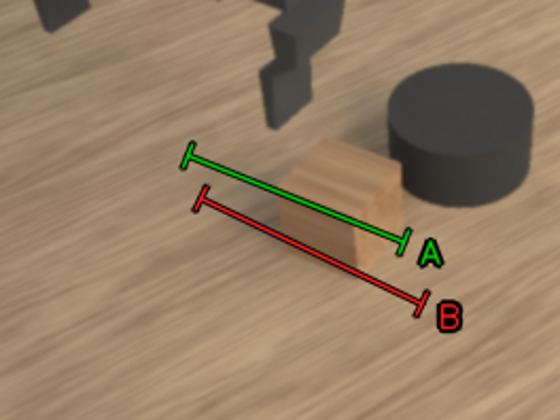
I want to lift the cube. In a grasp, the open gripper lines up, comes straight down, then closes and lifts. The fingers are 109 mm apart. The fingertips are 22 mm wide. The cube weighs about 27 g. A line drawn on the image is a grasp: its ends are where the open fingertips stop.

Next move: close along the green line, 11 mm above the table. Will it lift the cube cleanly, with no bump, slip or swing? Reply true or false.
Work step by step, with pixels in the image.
Open fingertips: (187, 155) and (404, 242)
Way in: clear.
The fingers overlap it by 25 mm from their tips.
Width at the pads: 35 mm
Once gripped, the pads press on it head-on.
Weight: about 27 g
Center of mass: (341, 208), 2 mm horizontally from the middle of where it's gripped
The pads can hold that.
Answer: true
